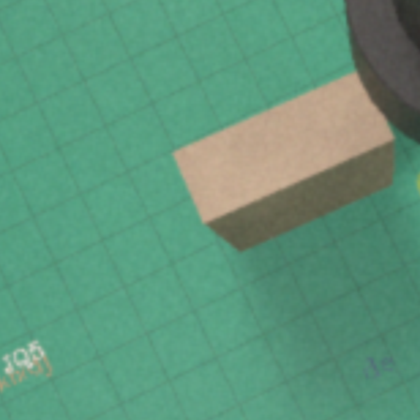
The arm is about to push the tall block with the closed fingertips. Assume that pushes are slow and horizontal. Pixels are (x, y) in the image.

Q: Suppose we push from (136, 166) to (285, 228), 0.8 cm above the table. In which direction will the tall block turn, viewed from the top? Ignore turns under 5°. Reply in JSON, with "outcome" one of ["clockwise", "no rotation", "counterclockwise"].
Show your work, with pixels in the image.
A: In the image, it goes mostly right.
The center of mass is at (294, 170). Projected to the push's height, it's at (302, 186).
The push's line passes below the center of mass.
Pushing right, below the center of mass, turns it counterclockwise.
Answer: {"outcome": "counterclockwise"}
